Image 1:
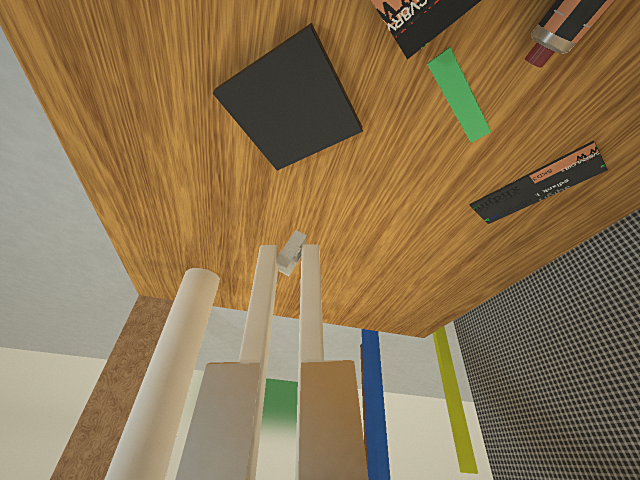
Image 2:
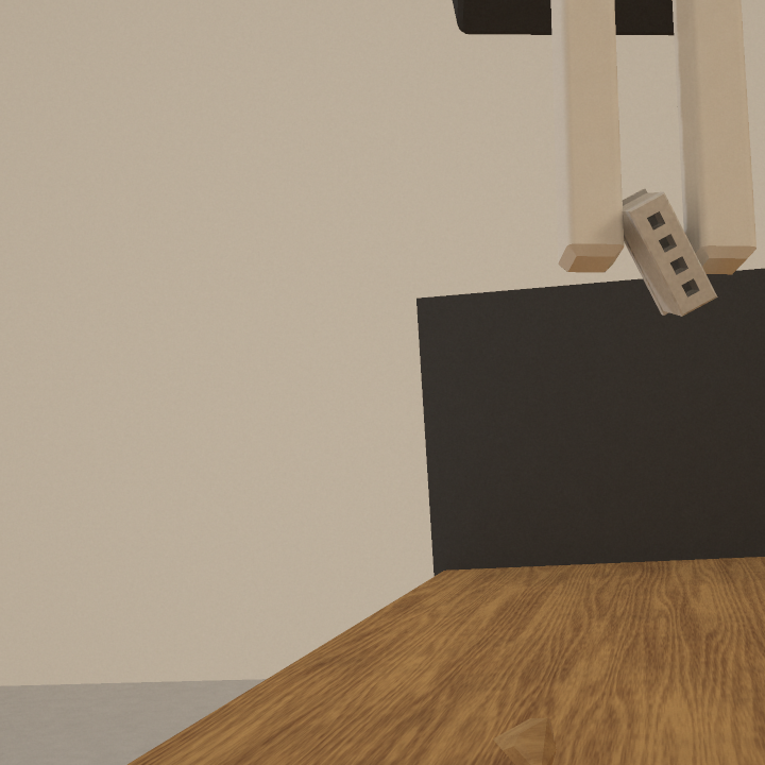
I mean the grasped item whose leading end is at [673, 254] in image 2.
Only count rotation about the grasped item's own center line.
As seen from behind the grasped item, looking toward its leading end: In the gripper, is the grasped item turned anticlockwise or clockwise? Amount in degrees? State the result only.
Clockwise, 29.4 degrees

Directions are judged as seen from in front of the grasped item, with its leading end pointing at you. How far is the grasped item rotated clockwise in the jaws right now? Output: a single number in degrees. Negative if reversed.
-29.4
